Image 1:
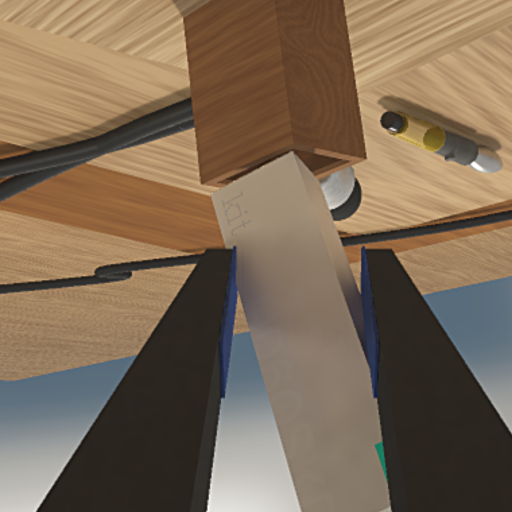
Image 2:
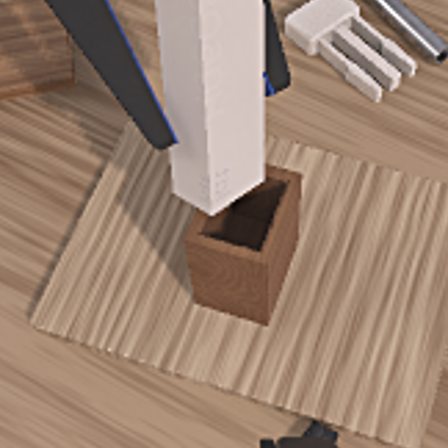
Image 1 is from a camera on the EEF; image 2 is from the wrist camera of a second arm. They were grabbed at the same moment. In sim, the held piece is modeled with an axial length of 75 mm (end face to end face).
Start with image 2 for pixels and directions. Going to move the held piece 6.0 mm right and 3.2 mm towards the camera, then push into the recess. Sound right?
No. Tilt the held piece's rear end 21° towards the camera, pivoting on its tip. Twist it 23° counterclockwise, as seen from its rear end. Then make that move, and slide it straight in.
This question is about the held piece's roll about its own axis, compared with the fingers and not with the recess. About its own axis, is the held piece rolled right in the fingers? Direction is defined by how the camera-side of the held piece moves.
yes
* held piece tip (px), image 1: [264, 184]
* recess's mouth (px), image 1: [283, 172]
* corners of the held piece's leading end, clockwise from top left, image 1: [214, 191], [289, 151], [313, 178], [241, 215]
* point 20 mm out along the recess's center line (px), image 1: [294, 262]
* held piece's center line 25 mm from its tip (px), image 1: [297, 284]
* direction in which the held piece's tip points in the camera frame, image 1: [-0.27, -0.81, 0.52]
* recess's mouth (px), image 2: [244, 206]
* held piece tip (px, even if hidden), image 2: [219, 189]
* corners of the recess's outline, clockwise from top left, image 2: [229, 163], [287, 180], [260, 250], [199, 232]
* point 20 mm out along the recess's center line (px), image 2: [242, 162]
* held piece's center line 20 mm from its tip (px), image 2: [216, 122]
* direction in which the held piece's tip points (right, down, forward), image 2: [0.01, 0.75, 0.66]
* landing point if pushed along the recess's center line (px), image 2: [220, 197]
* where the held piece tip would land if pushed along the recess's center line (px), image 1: [262, 166]
